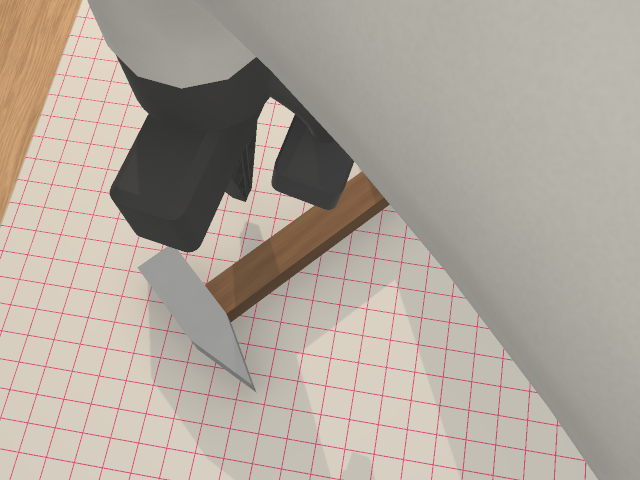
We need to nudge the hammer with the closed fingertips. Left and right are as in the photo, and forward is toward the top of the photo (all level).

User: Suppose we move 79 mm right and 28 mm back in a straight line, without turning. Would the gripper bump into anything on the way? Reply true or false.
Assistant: true
